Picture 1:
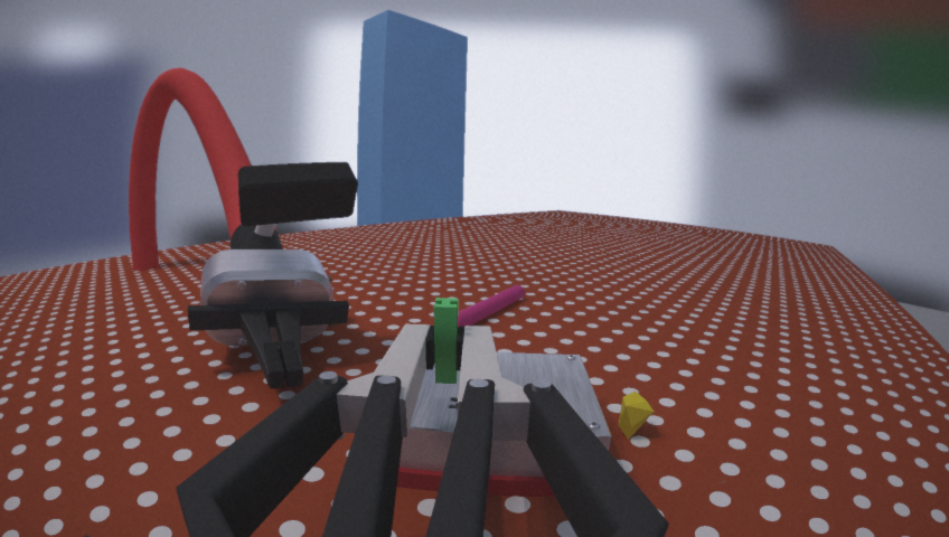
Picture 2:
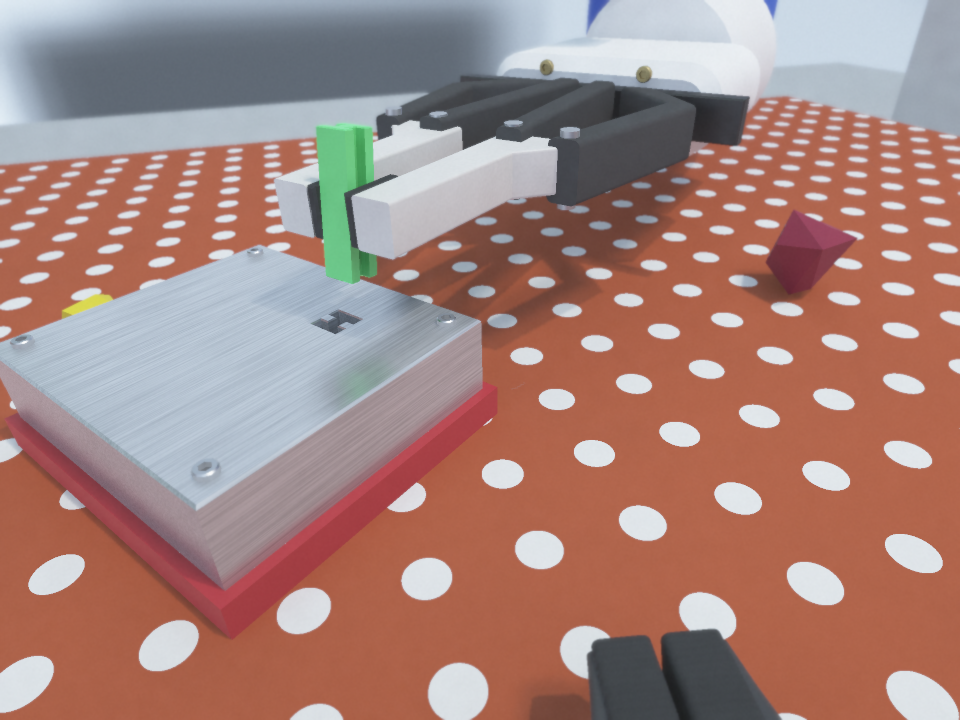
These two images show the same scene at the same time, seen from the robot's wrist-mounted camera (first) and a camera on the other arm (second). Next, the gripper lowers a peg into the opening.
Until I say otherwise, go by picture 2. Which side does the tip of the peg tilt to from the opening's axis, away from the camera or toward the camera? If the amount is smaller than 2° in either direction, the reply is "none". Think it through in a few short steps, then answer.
If it were straight, the peg would be seen about 66° from end-on
It's seen about 71° from end-on
Its tail end leans 71 - 66 = 5° away from the camera, so its tip points toward the camera
Answer: toward

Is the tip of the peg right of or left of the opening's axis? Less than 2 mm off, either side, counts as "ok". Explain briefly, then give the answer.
Tip at (351, 276), opening at (336, 321)
Gap along the axis ≈ 11.5 mm
Pushed straight in, it lands at (358, 323)
Its miss has a component of 21.0 px right
Scale that way ≈ 4.56 px/mm
Offset = 21.0 / 4.56 = 4.6 mm
Answer: right

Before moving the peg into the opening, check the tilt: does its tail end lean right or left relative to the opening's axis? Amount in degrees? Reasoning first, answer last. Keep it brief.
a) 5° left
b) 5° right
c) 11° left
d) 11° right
Tip at (351, 276)
30 mm back along its center line: (344, 127)
If it were straight, that would be at (331, 130)
The difference has a component of 13.7 px right
At about 5.35 px/mm, that's 13.7 / 5.35 = 2.6 mm
Its tail end leans asin(2.6 / 30) = 5° that way, so its tip points left
Answer: b

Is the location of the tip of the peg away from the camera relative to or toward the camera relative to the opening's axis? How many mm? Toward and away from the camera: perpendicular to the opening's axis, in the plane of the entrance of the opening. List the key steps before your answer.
Picture 2: tip at (351, 276), opening at (336, 321)
Picture 1: tip at (446, 378), opening at (460, 403)
Let g be the gap along the axis, d the offset away from picture 2's camera, and s the offset to the right in picture 2
s ≈ 4.6 mm
In picture 2 it looks 9.0 mm out along the axis: 0.89 g + 0.47 d - 0.01 s = 9.0
In picture 1 it looks 9.1 mm out along the axis: 0.86 g - 0.36 d - 0.36 s = 9.1
Solving: g = 11.5 mm, d = -2.5 mm
Answer: toward, 2.5 mm

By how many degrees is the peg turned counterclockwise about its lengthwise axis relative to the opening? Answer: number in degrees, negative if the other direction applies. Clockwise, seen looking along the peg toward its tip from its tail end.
+4
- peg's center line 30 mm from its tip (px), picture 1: (446, 302)
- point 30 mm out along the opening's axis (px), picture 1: (461, 329)
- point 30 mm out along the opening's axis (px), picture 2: (315, 189)
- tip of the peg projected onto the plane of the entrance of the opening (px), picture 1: (446, 405)

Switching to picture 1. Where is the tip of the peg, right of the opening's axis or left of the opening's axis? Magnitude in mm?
left, 5.0 mm

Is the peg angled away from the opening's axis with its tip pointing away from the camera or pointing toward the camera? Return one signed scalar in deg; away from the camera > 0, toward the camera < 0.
+7

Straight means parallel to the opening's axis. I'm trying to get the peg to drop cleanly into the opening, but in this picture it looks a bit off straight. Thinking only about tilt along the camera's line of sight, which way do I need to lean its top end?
Away from the camera

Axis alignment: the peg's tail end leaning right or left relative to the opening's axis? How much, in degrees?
0°
